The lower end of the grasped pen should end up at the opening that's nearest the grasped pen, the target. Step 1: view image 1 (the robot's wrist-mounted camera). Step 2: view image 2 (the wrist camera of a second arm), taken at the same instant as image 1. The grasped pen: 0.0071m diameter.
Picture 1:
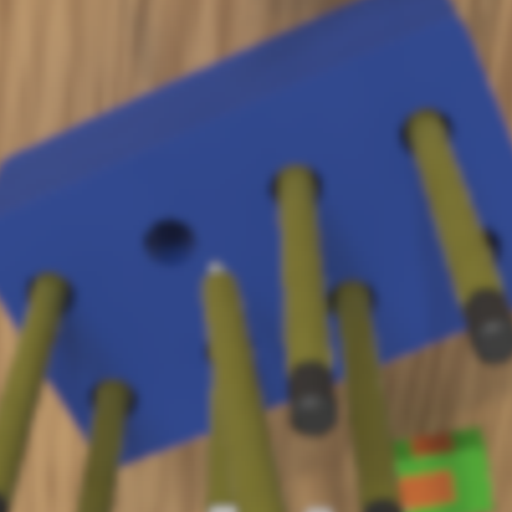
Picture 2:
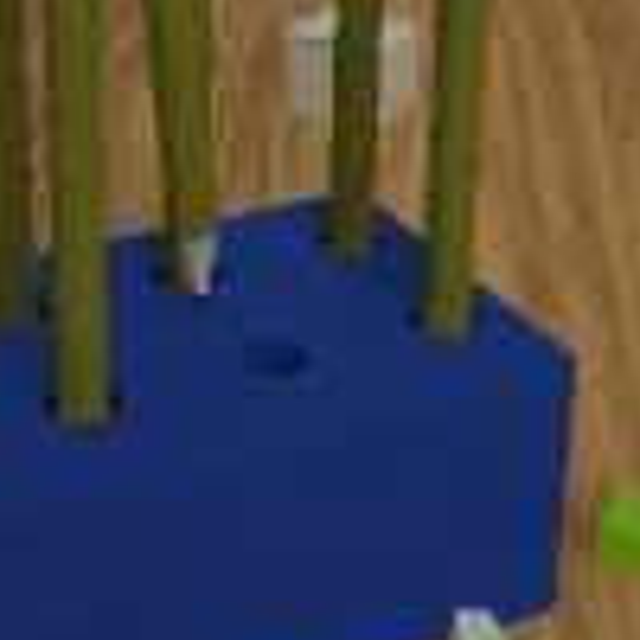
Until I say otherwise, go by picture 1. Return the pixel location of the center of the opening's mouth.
[170, 242]

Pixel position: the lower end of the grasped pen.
[215, 261]

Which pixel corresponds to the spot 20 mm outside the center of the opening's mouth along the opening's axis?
[164, 287]

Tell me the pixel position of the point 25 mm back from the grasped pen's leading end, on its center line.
[224, 312]

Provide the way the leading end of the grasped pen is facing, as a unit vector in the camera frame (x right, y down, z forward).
[-0.15, -0.35, 0.92]

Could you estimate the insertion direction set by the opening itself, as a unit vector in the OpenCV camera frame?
[-0.06, -0.42, 0.91]

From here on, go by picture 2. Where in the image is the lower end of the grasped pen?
[203, 312]

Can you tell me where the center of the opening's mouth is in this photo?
[270, 358]

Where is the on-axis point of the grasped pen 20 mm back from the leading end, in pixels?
[190, 184]

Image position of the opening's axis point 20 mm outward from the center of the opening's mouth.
[273, 228]

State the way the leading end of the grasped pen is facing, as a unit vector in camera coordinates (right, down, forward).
[0.09, 0.88, 0.47]

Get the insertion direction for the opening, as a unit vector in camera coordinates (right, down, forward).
[0.00, 0.91, 0.41]

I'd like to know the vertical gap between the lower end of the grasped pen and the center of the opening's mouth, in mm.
7 mm

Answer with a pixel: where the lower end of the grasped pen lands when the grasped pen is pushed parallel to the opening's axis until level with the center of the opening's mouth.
[203, 355]

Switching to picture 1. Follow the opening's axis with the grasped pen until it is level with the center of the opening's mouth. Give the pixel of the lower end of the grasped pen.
[216, 246]

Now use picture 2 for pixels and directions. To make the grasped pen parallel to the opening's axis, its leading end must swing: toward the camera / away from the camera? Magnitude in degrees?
toward, 4°

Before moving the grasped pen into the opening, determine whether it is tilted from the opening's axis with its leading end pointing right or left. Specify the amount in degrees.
right, 5°

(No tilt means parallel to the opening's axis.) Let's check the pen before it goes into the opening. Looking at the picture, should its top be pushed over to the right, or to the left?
Right
